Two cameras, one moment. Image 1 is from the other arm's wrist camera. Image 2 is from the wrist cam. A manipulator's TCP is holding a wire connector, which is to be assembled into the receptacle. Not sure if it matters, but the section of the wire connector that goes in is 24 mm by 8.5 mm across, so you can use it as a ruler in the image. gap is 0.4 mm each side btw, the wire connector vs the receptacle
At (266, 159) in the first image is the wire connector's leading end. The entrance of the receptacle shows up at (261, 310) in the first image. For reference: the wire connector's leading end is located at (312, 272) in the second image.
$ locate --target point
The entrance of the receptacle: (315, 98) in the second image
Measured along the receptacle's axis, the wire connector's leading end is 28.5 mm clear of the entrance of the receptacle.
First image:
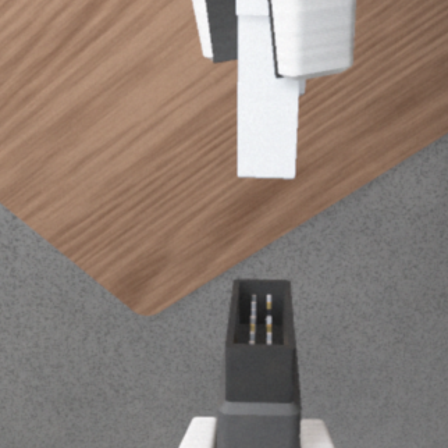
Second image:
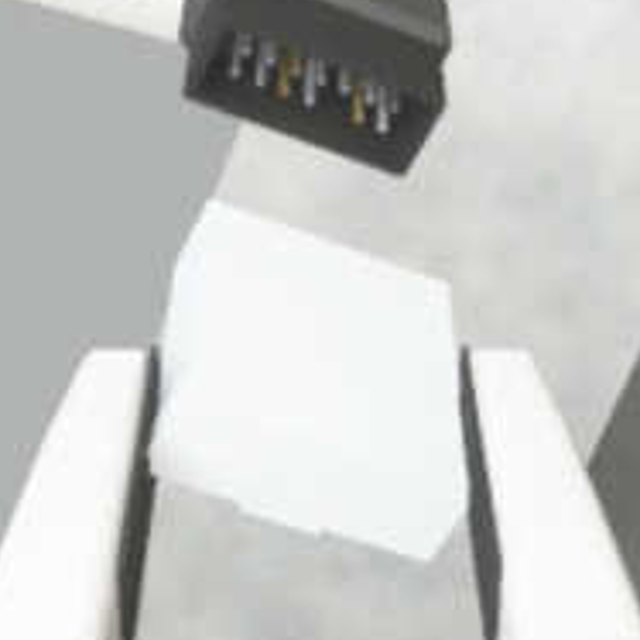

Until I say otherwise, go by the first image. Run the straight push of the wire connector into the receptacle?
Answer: Yes. It's lined up and straight, so guide it straight in.

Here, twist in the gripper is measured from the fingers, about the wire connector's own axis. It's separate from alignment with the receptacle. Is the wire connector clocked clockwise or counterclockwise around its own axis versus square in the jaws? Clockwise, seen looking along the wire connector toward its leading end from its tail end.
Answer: Clockwise

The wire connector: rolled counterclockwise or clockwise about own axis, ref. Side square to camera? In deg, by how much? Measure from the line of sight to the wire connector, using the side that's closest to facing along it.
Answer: 0.2° counterclockwise
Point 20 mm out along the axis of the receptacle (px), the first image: (263, 207)
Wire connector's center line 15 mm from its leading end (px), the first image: (268, 65)
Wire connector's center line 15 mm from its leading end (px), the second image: (310, 390)
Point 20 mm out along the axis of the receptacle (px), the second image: (314, 213)
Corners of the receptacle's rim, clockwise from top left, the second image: (227, 25), (434, 105), (398, 167), (195, 91)
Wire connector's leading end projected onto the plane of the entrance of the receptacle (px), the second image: (313, 100)
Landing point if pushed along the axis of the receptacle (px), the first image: (262, 310)
